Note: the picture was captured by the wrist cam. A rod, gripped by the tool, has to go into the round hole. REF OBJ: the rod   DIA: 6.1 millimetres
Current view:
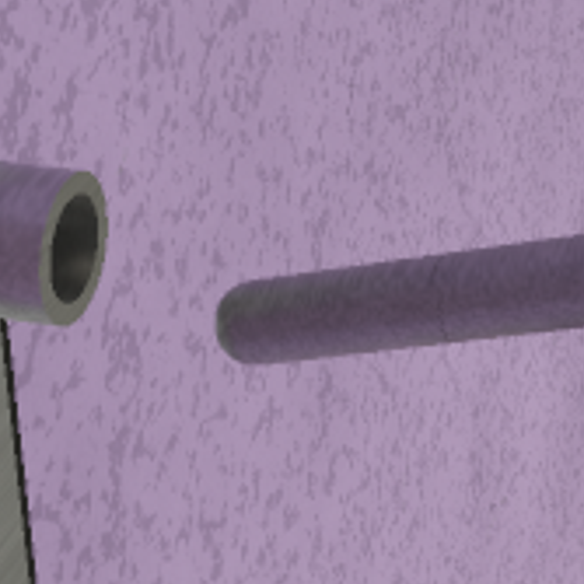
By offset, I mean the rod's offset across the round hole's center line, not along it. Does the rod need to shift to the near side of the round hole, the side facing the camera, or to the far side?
near
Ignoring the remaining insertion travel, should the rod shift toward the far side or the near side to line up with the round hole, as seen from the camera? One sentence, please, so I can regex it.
It should shift toward the near side.
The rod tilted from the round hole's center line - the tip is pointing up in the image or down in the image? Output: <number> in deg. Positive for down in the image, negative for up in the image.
13
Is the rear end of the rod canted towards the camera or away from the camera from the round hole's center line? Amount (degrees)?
towards, 12°
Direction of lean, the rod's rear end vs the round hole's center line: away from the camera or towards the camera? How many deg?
towards, 12°
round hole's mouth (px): (74, 248)
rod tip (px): (221, 327)
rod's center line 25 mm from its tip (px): (535, 286)
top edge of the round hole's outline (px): (83, 193)
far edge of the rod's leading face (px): (231, 327)
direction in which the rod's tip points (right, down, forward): [-0.88, 0.21, 0.43]
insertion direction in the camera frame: [-0.95, -0.06, 0.30]
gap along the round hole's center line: 10.5 mm
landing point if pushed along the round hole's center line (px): (89, 309)
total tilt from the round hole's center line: 18°
